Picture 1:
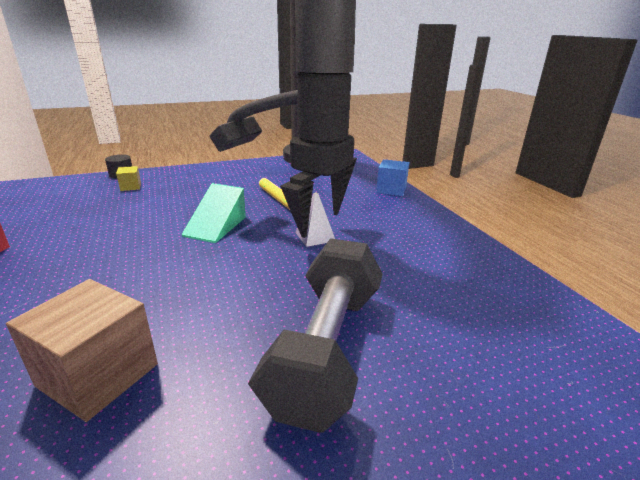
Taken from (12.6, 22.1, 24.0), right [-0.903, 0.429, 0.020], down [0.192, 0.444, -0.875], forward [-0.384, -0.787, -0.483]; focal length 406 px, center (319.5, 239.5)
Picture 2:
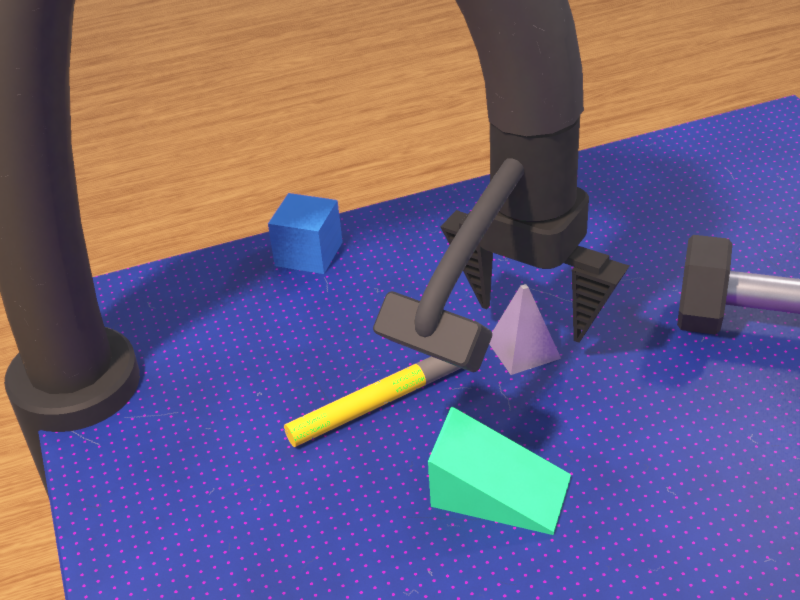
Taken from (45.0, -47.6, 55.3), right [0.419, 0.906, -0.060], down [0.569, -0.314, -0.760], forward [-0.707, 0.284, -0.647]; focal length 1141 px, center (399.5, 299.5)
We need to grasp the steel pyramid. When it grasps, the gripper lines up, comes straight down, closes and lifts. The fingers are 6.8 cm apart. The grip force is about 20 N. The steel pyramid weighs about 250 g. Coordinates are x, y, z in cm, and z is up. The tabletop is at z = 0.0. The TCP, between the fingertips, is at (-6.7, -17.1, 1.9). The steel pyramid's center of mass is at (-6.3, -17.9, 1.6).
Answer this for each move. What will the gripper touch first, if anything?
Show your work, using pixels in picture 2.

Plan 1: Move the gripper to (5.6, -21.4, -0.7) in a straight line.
Path of the gripper's tip: (530, 323) to (569, 490)
Height above the table: 1.9 cm to -0.7 cm
After 9.9 cm, a finger hits the table at (506, 424).
Answer: The table
